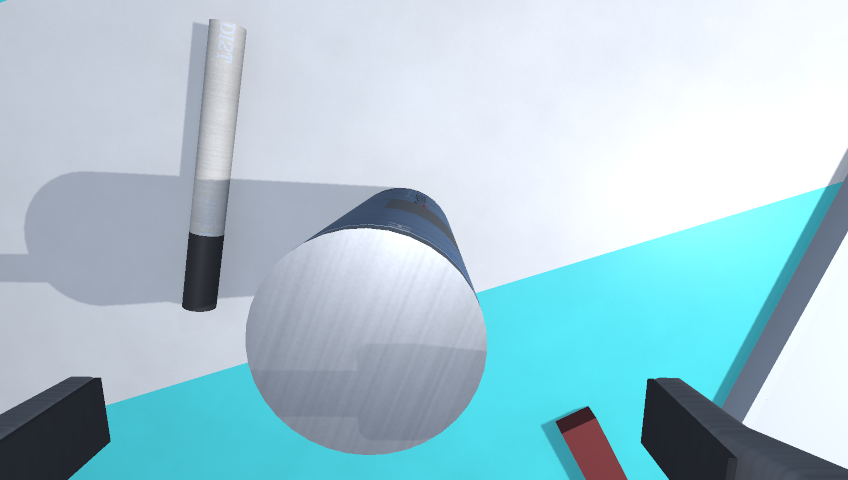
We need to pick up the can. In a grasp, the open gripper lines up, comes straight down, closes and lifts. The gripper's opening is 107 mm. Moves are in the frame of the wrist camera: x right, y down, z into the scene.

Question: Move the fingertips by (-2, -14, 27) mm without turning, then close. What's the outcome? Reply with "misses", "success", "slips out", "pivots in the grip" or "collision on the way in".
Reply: success
